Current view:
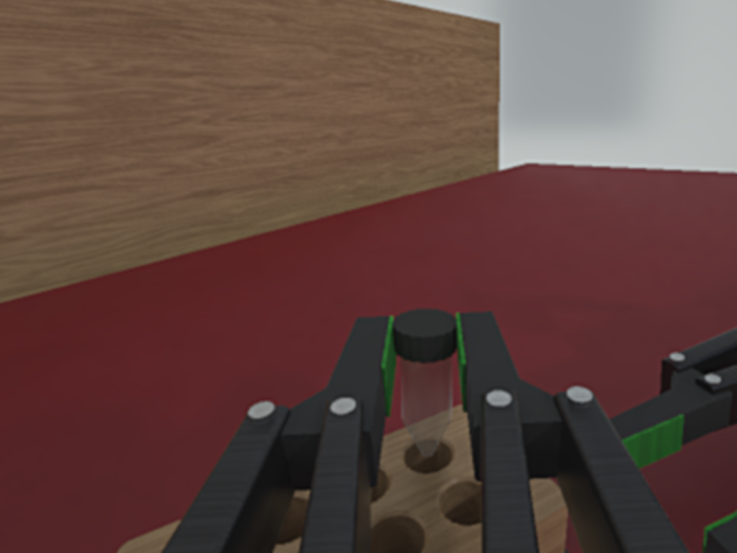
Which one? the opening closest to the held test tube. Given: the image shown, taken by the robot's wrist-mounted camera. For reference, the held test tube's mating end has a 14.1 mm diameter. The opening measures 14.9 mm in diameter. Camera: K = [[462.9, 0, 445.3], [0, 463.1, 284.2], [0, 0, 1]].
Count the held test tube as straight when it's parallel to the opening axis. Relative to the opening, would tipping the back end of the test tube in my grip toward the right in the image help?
No
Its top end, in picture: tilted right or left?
right
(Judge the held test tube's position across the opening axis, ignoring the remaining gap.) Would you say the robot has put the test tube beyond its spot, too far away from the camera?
No
